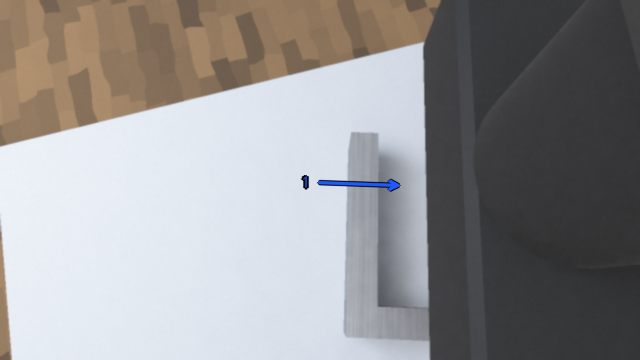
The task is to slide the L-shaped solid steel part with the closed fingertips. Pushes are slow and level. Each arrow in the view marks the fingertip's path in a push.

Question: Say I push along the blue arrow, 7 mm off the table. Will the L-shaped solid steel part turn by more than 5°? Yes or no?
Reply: Yes
